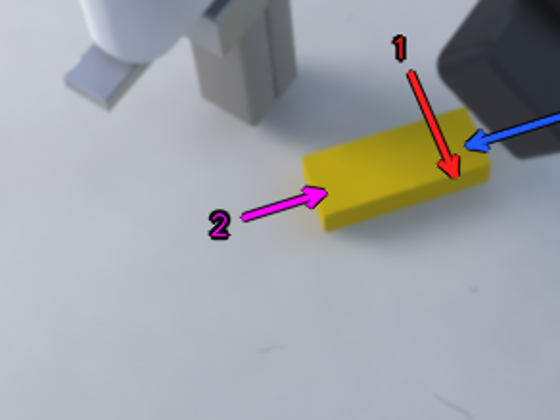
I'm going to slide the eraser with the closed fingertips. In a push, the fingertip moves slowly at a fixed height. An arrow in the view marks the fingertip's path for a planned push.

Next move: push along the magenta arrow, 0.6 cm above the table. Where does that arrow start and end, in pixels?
From (244, 217) to (322, 193)

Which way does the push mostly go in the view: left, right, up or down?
right

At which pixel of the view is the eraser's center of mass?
(396, 169)

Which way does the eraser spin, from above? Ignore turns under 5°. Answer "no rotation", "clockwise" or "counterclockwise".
no rotation
